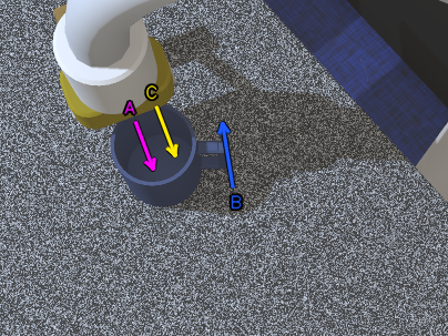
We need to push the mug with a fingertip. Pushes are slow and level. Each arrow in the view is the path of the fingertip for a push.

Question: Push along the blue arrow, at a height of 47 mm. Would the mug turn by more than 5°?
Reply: Yes

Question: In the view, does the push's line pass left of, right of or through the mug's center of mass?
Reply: Right of it

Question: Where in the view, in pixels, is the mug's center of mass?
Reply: [165, 159]

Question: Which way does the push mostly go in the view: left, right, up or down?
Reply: up
